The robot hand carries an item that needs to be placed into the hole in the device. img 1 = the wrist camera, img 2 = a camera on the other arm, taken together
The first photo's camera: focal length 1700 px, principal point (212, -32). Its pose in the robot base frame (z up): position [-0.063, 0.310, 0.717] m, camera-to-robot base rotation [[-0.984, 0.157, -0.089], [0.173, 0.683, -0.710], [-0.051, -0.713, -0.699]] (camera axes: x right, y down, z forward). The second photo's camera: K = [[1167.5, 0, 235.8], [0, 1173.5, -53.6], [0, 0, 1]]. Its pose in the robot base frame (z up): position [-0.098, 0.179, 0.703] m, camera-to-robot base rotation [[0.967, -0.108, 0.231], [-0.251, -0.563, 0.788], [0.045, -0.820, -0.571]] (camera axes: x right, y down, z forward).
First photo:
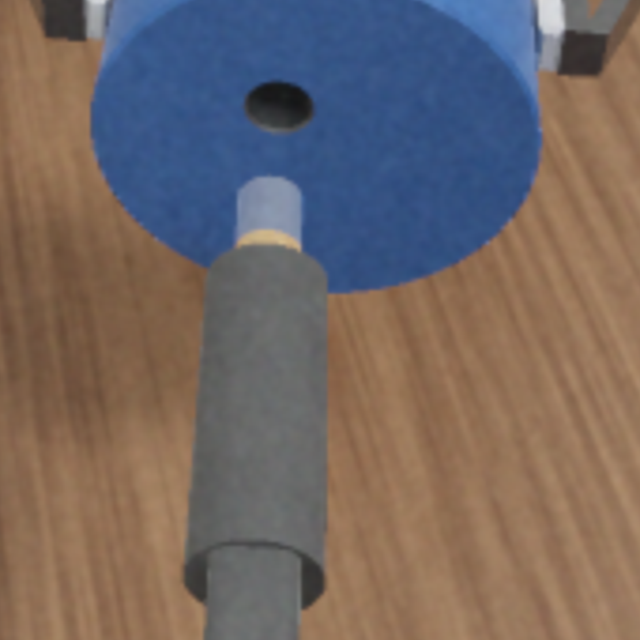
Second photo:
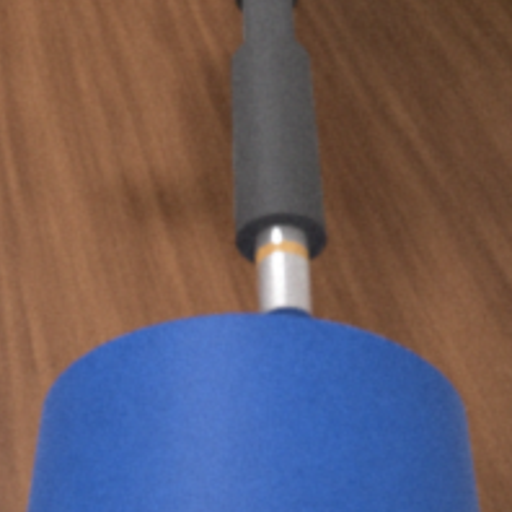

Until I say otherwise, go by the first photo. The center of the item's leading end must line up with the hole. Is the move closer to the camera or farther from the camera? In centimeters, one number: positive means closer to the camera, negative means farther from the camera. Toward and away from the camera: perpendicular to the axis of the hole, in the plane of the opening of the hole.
+0.11
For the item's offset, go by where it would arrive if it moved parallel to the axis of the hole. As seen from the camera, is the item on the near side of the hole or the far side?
far
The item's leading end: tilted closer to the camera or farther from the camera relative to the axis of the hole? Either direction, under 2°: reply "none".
none
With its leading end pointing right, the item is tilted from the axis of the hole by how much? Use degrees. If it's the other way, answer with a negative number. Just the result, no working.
-2
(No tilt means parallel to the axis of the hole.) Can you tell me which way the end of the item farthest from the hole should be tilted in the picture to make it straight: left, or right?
Left
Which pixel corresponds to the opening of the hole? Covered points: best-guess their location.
(279, 107)
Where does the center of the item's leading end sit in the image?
(270, 197)
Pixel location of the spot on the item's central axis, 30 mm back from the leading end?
(253, 586)
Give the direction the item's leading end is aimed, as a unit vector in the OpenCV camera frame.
[0.06, -0.63, 0.77]
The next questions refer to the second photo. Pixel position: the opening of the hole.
(287, 404)
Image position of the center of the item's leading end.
(286, 320)
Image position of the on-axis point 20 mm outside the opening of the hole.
(283, 195)
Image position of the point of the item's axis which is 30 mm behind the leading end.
(270, 60)
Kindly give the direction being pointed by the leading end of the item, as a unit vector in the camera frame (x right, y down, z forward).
[0.02, 0.65, -0.76]
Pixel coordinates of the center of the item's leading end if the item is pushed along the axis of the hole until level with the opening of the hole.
(287, 411)
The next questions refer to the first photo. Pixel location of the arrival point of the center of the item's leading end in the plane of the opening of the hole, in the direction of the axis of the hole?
(278, 118)
